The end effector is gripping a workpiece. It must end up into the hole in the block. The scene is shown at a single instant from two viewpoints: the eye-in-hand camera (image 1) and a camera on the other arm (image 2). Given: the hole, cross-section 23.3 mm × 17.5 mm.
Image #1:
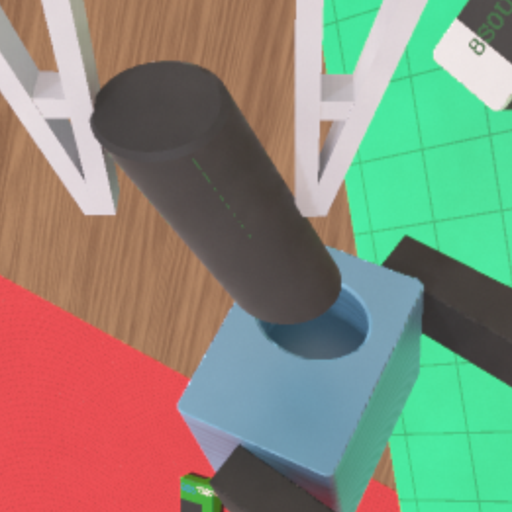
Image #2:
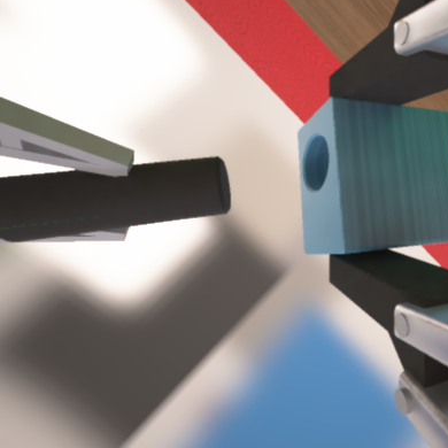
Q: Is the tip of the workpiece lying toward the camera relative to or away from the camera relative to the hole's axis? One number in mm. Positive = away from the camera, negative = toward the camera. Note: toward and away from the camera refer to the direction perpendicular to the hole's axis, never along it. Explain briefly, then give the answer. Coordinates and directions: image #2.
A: Image #2: tip at x=226, y=185, hole at x=314, y=163
Image #1: tip at x=285, y=283, hole at x=312, y=315
Let g be the gap along the axis, d the offset away from image #2's camera, and s the offset downward in image #2
s ≈ 6.8 mm
In image #2 it looks 24.3 mm out along the axis: 0.94 g + 0.34 d - 0.01 s = 24.3
In image #1 it looks -3.5 mm across the axis (right is positive): -0.68 d - 0.73 s = -3.5
Solving: g = 26.7 mm, d = -2.2 mm
Answer: -2.2
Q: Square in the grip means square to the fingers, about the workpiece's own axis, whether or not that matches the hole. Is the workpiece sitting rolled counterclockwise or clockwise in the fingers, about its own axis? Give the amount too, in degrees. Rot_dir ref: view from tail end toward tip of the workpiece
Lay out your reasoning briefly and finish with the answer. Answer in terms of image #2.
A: Across its tip, its midline runs from x=223, y=160 to x=228, y=210
Square in the fingers, that would run from x=225, y=165 to x=226, y=206
So it's rolled about 28° clockwise
Answer: 28° clockwise
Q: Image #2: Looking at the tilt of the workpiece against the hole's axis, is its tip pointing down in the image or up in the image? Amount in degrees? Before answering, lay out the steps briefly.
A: Tip at x=226, y=185
30 mm back along its center line: x=101, y=199
If it were straight, that would be at x=91, y=185
The difference has a component of 15.1 px down in the image
At about 4.04 px/mm, that's 15.1 / 4.04 = 3.7 mm
Its tail end leans asin(3.7 / 30) = 7° that way, so its tip points up in the image
Answer: 7° up
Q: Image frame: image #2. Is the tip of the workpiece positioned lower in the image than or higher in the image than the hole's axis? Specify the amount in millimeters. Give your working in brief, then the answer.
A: Tip at x=226, y=185, hole at x=314, y=163
Gap along the axis ≈ 26.8 mm
Pushed straight in, it lands at x=316, y=184
Its miss has a component of 21.3 px down in the image
Scale that way ≈ 3.14 px/mm
Offset = 21.3 / 3.14 = 6.8 mm
Answer: 6.8 mm lower
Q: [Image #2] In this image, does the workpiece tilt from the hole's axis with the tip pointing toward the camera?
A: Yes
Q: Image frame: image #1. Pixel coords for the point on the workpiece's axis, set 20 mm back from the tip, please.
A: x=240, y=221
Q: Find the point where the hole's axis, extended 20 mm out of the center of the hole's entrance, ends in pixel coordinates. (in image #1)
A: x=303, y=267
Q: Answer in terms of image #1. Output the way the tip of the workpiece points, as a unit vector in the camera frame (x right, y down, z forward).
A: [0.33, 0.44, 0.83]
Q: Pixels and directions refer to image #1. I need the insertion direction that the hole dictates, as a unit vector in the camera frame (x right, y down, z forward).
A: [0.09, 0.43, 0.90]
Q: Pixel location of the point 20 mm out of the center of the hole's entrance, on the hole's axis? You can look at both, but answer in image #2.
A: x=249, y=161
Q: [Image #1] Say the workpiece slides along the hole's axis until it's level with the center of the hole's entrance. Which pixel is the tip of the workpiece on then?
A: x=300, y=346
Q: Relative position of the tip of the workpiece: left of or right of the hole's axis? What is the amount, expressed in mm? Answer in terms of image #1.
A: 3.6 mm left
